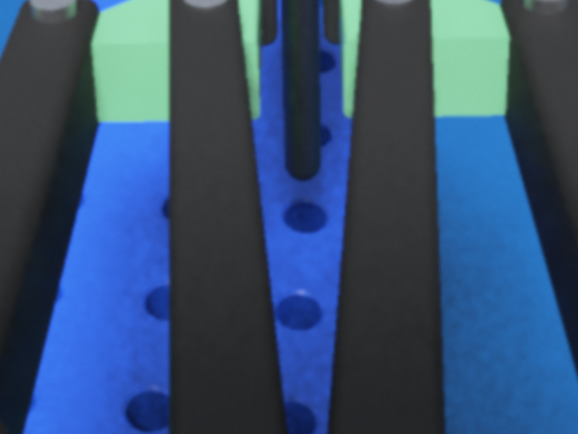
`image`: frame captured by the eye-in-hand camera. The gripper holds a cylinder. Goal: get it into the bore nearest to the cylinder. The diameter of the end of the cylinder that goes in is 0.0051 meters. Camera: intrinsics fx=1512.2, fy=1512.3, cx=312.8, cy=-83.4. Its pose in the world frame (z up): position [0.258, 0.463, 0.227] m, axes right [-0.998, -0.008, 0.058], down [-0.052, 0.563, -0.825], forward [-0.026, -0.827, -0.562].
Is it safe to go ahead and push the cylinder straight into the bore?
Not yet. Tilt the cylinder's upper end 4 degrees right and 8 degrees to the near side, pivoting on its tip. Shift the cylinder 1 mm right and 3 mm to the far side. Then slide it straight in.
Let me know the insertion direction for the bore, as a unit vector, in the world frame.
[0.00, 0.00, -1.00]
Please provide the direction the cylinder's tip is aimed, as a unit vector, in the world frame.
[-0.07, 0.14, -0.99]
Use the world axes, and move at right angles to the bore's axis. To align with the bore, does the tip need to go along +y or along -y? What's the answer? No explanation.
-y
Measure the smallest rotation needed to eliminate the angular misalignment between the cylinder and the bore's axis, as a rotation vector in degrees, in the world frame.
[-8, -4, 0]
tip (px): [303, 177]
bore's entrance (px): [299, 309]
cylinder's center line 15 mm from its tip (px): [301, 85]
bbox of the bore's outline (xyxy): [276, 292, 322, 328]
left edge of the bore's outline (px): [276, 308]
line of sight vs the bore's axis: 41 degrees
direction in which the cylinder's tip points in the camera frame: [0.01, 0.90, 0.44]
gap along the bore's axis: 30 mm
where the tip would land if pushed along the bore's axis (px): [292, 325]
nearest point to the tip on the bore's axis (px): [310, 162]
